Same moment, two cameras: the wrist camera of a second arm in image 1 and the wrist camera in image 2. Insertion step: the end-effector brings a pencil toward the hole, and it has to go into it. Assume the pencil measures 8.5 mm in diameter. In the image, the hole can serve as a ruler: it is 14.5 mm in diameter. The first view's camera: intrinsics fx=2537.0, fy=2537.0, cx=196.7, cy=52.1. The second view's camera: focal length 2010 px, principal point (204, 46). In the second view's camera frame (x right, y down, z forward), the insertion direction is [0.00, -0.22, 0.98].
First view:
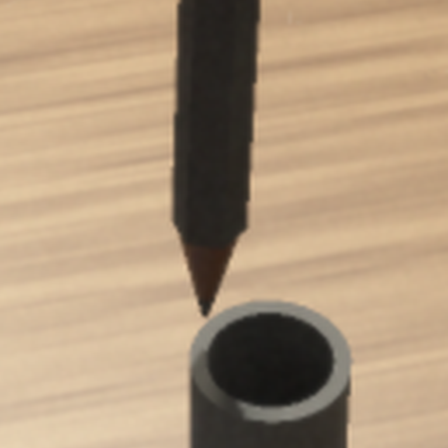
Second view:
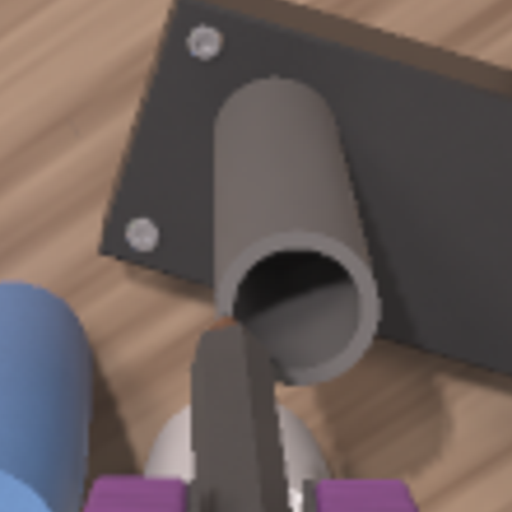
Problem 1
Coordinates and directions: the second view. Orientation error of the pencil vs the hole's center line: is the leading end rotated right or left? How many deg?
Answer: Left, 1°
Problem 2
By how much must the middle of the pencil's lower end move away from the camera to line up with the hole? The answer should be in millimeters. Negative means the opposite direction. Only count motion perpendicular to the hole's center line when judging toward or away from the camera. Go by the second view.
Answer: 1.1
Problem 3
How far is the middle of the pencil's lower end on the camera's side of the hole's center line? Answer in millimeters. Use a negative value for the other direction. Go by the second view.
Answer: 1.1
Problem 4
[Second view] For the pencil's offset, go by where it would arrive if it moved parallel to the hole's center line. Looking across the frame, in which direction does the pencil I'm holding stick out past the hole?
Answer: To the left.
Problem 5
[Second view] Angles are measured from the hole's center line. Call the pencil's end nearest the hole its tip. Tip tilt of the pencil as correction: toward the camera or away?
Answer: As correction, the tip should be tilted 2° toward the camera.
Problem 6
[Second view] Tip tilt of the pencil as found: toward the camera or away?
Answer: As found, the tip is tilted 2° away from the camera.
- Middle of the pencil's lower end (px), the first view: (205, 314)
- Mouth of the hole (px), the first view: (270, 359)
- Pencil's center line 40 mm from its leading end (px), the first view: (217, 40)
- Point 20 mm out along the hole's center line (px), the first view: (274, 233)
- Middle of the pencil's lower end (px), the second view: (225, 316)
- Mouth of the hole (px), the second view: (297, 309)
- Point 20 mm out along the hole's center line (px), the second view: (306, 376)
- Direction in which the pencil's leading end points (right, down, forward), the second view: [-0.02, -0.19, 0.98]
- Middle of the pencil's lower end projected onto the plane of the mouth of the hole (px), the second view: (225, 305)
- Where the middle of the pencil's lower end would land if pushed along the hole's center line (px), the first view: (205, 337)
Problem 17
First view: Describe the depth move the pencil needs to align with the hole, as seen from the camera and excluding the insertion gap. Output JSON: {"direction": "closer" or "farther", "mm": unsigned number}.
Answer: {"direction": "closer", "mm": 3.2}
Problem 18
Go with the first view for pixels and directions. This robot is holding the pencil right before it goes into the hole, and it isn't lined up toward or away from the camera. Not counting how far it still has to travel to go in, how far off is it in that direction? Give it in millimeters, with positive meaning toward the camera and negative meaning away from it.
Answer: -3.2 mm
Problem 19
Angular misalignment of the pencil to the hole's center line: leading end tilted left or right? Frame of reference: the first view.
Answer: Left
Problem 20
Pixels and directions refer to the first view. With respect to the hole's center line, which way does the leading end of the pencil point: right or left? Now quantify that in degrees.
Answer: Left, 2°
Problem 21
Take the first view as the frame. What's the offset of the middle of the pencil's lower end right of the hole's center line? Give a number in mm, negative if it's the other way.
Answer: -7.4
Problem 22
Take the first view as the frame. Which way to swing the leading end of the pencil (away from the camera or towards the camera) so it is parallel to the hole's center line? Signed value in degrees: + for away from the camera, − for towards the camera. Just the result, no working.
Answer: 1
